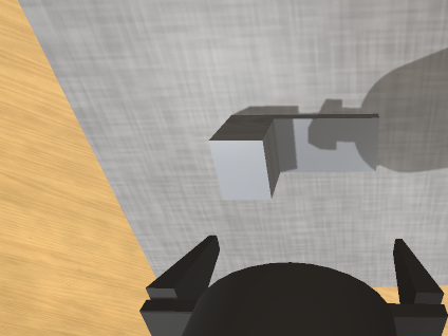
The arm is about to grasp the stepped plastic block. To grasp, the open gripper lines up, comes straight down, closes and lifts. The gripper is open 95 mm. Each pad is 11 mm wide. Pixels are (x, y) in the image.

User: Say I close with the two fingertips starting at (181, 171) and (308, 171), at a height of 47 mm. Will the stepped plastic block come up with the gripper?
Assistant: Yes.
